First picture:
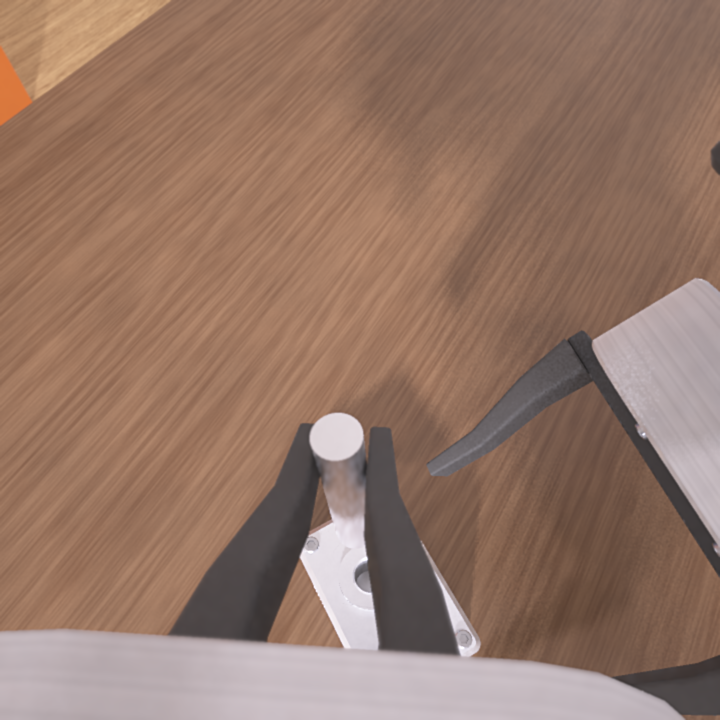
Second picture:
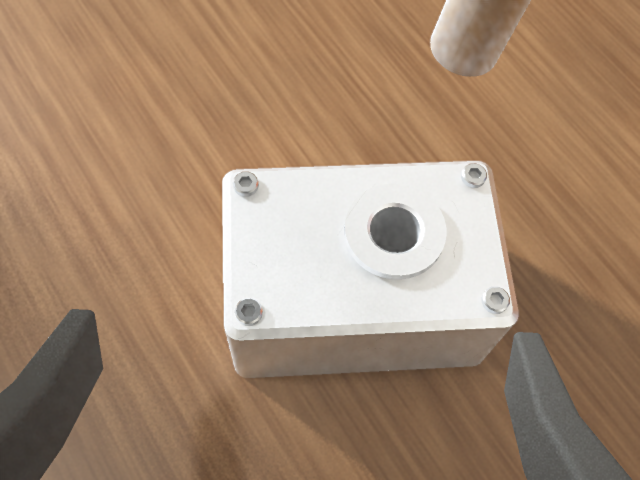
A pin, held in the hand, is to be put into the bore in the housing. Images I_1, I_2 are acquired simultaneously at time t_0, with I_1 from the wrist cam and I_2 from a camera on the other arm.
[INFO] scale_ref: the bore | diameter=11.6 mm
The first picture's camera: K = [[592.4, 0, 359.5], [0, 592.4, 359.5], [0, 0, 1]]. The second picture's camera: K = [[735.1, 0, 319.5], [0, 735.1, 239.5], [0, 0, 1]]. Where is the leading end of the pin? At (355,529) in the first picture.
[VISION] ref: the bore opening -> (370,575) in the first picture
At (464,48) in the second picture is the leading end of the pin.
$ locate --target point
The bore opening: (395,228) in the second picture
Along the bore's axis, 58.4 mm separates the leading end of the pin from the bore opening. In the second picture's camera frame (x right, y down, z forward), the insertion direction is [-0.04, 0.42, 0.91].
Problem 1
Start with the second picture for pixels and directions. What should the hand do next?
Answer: Tilt the pin's upper end 5.7 deg to the left and 2.3 deg toward the viewer, pivoting on its lower end. Move the pin 2.2 mm to the left and 3.7 mm toward the viewer. Then guide it straight in.
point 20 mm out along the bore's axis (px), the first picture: (370,564)
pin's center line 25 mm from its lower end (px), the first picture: (348,492)
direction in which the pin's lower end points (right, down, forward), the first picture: [0.07, 0.58, 0.81]
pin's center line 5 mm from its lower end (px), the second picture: (474,26)
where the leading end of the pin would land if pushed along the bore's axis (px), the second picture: (409,217)
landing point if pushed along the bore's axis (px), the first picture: (359,570)
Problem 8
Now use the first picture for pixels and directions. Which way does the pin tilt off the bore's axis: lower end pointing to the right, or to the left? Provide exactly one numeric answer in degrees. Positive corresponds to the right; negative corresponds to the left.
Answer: 3.0
